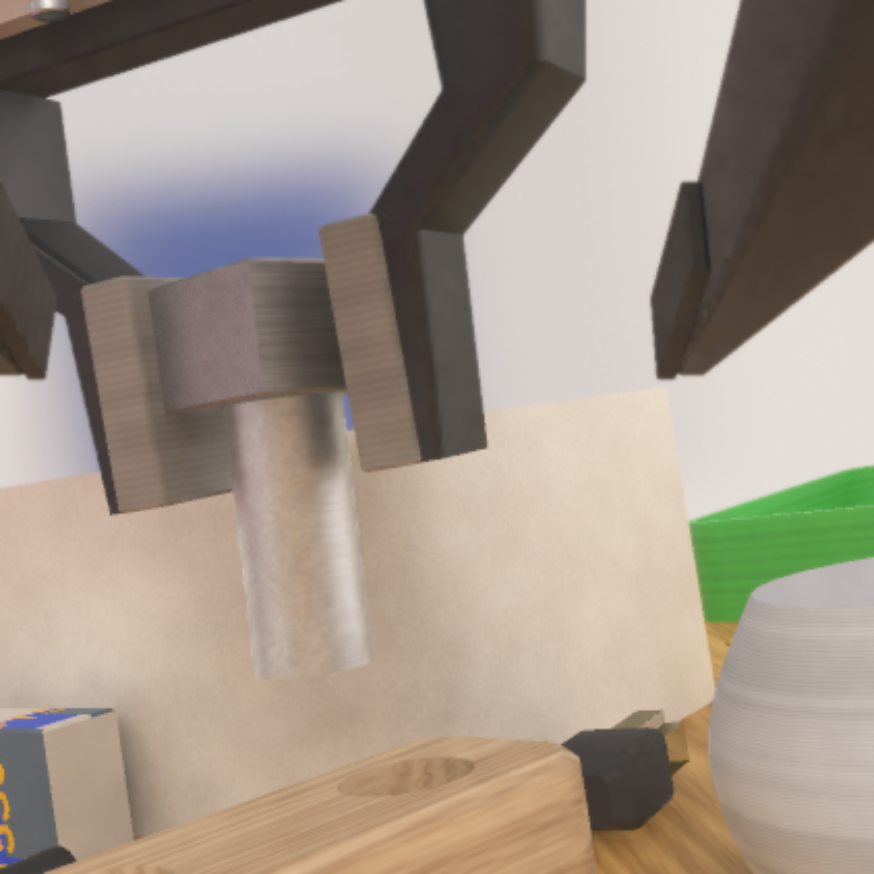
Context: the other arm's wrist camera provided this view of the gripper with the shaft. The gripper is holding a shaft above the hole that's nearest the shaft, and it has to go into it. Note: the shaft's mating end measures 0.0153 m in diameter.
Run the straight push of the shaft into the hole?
No. Shift the shaft 9 mm right and 11 mm to the near side. Then push it straight in.
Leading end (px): (314, 666)
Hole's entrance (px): (406, 776)
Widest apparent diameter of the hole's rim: 139 px
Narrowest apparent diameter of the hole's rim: 32 px
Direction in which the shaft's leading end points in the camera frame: [0.12, 0.99, -0.06]
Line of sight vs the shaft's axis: 82°
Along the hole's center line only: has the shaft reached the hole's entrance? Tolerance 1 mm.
No
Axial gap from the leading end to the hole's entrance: 13 mm
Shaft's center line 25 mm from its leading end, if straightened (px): (285, 471)
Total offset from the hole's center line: 14 mm
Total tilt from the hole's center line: 2°
